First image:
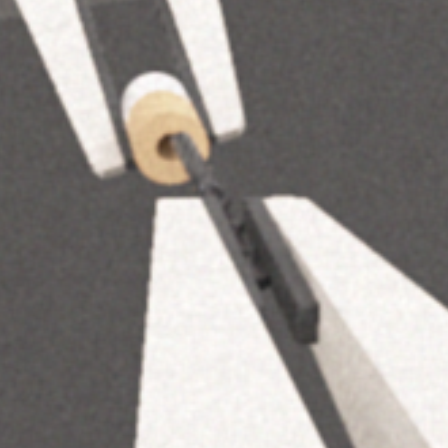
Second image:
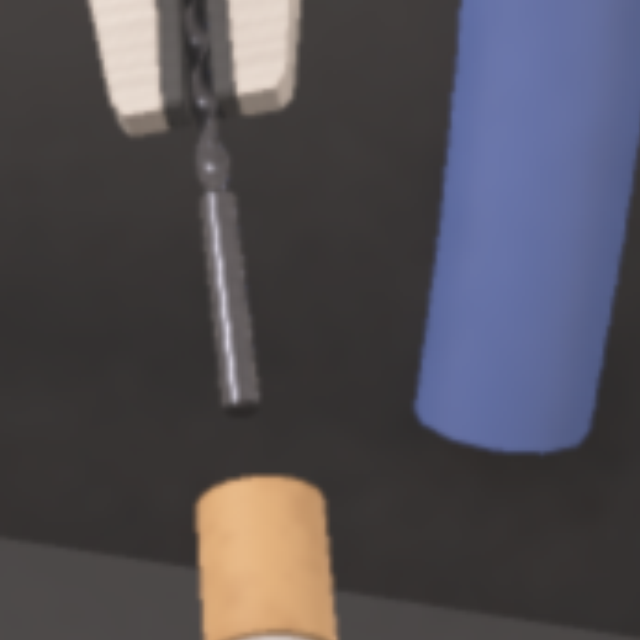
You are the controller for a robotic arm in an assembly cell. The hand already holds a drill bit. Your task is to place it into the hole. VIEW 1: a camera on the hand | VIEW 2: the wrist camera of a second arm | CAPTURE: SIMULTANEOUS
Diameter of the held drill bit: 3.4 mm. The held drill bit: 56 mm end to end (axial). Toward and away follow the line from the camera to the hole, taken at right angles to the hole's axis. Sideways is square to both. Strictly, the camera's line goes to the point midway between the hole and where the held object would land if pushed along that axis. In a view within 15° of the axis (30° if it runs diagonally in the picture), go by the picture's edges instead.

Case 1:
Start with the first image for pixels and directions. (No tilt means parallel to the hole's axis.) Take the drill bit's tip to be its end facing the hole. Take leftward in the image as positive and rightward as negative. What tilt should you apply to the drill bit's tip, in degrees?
-2°
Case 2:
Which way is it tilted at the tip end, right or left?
left
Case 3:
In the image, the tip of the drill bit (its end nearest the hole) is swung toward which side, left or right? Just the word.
left
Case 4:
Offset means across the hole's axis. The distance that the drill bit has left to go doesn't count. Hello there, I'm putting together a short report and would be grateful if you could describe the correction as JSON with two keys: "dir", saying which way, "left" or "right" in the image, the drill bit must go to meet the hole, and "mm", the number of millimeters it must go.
{"dir": "left", "mm": 1.9}
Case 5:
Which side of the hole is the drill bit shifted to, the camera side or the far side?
The camera side, 3.1 mm.
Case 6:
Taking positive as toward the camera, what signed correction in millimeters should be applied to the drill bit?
-3.1 mm
